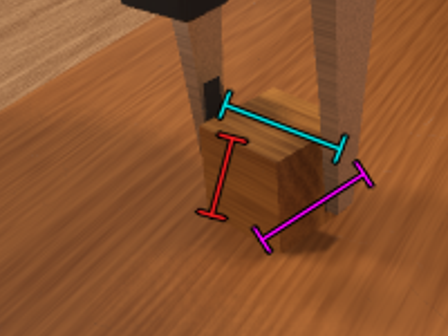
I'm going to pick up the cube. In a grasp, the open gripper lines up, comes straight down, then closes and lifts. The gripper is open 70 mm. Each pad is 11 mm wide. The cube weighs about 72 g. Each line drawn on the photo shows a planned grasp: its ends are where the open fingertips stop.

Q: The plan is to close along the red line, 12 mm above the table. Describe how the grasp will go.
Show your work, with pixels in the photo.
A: Open fingertips: [211, 215] and [232, 138]
Way in: clear.
The fingers overlap it by 38 mm from their tips.
They meet a corner or a slope.
That's too steep for friction to hold.
Answer: It slips out as the fingers close.
